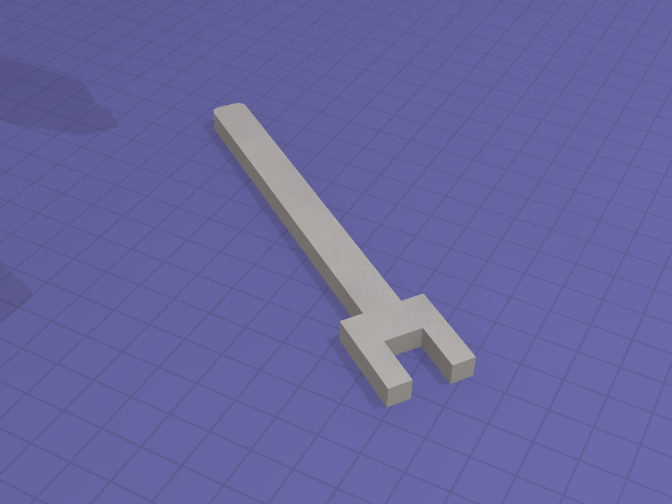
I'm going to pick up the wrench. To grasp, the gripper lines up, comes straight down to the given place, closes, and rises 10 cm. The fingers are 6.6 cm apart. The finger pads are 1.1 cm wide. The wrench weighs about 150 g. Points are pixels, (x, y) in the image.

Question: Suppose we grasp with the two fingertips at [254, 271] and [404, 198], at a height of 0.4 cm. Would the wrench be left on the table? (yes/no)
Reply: no
